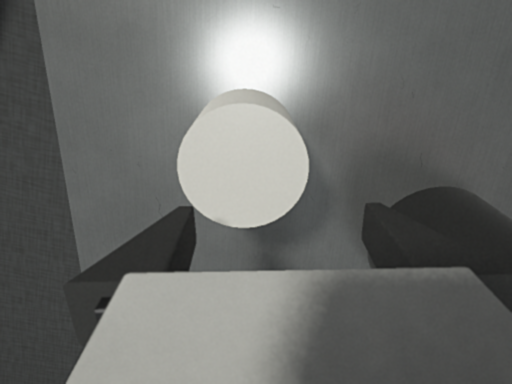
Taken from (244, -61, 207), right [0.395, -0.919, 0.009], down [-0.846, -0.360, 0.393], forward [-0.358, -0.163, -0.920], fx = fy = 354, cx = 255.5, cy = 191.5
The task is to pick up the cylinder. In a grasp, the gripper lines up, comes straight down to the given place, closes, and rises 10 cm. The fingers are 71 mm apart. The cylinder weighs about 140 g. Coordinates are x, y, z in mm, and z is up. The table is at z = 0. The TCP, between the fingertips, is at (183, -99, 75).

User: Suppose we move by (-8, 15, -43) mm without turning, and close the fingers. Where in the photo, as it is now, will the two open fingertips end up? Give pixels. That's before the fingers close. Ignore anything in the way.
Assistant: (175, 189) and (308, 186)

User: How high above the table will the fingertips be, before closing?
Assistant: 32 mm

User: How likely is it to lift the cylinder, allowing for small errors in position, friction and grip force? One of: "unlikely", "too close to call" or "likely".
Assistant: likely

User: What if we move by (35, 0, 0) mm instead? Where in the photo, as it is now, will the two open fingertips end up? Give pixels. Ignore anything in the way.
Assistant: (225, 151) and (407, 148)

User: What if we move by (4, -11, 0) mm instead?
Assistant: (222, 224) and (389, 221)

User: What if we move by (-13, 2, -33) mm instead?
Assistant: (192, 211) and (328, 209)

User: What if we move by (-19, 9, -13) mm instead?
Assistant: (168, 236) and (318, 233)

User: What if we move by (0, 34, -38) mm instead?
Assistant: (143, 165) and (283, 162)

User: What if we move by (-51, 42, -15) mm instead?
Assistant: (84, 263) and (228, 261)

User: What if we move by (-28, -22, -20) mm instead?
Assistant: (223, 264) and (361, 262)
